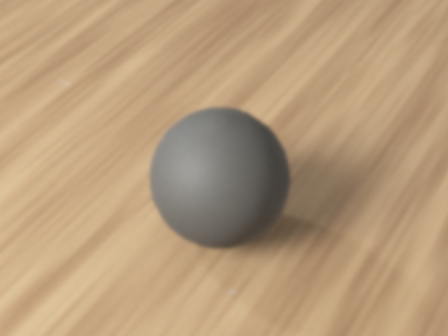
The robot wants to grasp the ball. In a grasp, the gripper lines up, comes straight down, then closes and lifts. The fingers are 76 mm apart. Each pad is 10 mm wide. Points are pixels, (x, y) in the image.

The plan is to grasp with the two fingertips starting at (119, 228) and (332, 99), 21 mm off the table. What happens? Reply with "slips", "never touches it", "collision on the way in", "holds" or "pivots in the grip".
holds
